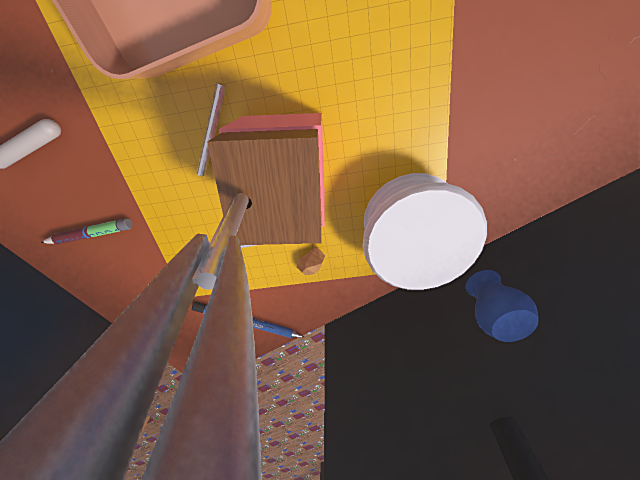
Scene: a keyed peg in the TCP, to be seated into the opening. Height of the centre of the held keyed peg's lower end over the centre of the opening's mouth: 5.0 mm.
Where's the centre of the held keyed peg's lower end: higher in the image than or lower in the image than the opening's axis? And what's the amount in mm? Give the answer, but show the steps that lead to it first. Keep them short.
Tip at [241, 199], opening at [245, 202]
Gap along the axis ≈ 5.0 mm
Pushed straight in, it lands at [243, 196]
Its miss has a component of 6.4 px up in the image
Scale that way ≈ 1.56 px/mm
Offset = 6.4 / 1.56 = 4.1 mm
Answer: 4.1 mm higher
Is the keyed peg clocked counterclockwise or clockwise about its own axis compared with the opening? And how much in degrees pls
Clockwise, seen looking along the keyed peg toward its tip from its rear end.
6° clockwise
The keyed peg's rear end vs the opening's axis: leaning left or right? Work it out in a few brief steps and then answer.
Tip at [241, 199]
50 mm back along its center line: [222, 244]
If it were straight, that would be at [214, 242]
The difference has a component of 7.9 px right
At about 2.25 px/mm, that's 7.9 / 2.25 = 3.5 mm
Its rear end leans asin(3.5 / 50) = 4° that way, so its tip points left
Answer: Right
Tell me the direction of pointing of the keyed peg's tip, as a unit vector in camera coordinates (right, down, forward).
[-0.06, -0.51, 0.86]
